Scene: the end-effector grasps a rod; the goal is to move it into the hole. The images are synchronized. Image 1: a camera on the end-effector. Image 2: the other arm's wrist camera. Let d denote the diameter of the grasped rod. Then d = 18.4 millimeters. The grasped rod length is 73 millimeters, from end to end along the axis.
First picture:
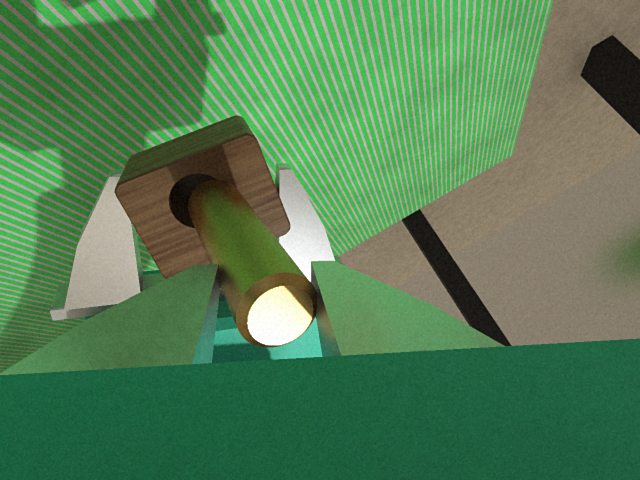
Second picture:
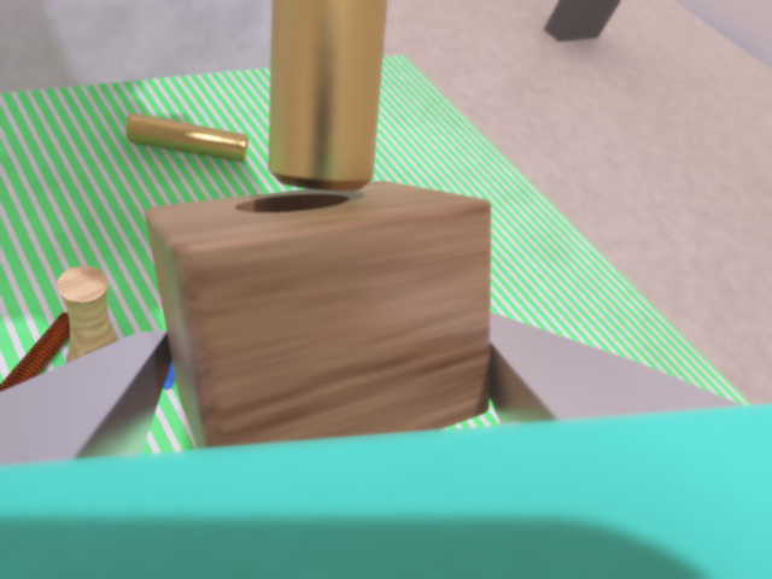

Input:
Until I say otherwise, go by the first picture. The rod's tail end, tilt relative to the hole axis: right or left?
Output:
Right
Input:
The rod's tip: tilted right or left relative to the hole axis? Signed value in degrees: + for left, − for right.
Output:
8
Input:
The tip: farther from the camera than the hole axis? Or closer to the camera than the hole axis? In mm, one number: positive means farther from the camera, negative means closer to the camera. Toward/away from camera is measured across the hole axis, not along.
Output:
0.3
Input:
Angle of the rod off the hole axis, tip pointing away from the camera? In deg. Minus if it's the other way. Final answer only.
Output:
0
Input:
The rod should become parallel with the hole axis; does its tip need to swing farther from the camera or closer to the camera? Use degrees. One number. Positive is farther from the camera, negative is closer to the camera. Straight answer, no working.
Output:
0
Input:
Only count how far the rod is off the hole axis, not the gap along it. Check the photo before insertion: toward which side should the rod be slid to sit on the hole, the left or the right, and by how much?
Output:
The left, 5.1 mm
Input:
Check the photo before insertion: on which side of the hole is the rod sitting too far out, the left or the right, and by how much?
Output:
The right, 5.1 mm
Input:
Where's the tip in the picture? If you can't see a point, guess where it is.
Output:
[214, 203]
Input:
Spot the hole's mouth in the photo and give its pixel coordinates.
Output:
[199, 201]
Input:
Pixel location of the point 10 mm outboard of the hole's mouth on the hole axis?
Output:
[199, 211]
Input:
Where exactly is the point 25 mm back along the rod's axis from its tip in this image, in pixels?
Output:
[231, 231]
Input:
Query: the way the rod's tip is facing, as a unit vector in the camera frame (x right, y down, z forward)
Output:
[-0.38, -0.39, 0.84]
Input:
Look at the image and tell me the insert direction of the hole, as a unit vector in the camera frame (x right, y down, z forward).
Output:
[-0.25, -0.40, 0.88]
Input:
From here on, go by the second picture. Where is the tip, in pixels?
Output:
[320, 184]
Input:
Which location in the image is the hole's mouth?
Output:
[293, 202]
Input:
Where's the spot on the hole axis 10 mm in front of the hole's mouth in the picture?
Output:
[287, 144]
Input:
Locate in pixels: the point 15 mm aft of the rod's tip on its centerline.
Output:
[325, 94]
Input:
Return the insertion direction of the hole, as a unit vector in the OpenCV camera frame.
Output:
[0.05, 0.95, 0.31]
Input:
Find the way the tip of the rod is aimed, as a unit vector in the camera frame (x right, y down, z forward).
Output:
[-0.09, 0.95, 0.29]
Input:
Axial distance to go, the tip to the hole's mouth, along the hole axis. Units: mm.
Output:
2.7 mm
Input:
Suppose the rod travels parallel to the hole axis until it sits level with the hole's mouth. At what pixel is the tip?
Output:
[322, 200]
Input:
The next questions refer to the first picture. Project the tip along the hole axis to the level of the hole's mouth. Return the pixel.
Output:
[214, 201]
